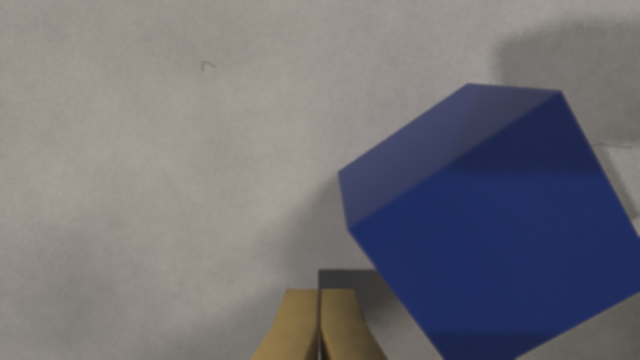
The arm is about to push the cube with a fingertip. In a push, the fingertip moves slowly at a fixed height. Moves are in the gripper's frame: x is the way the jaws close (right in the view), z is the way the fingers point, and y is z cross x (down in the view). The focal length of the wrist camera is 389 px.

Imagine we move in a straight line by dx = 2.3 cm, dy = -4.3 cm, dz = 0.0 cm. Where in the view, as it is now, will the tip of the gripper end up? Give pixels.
(417, 169)

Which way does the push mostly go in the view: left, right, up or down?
up

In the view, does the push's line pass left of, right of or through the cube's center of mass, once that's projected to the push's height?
Left of it

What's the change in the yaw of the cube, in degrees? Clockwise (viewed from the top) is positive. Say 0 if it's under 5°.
36

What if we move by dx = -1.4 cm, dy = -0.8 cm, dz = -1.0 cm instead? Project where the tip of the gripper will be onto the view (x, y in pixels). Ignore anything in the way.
(260, 323)
